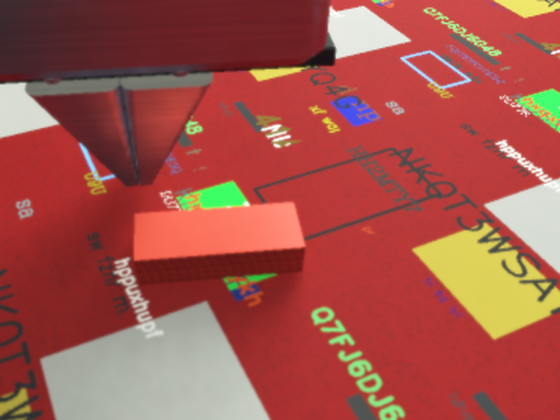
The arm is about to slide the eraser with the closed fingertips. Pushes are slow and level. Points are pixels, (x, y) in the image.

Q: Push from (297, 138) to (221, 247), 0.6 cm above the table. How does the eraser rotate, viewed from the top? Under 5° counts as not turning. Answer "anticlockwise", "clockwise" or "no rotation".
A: clockwise
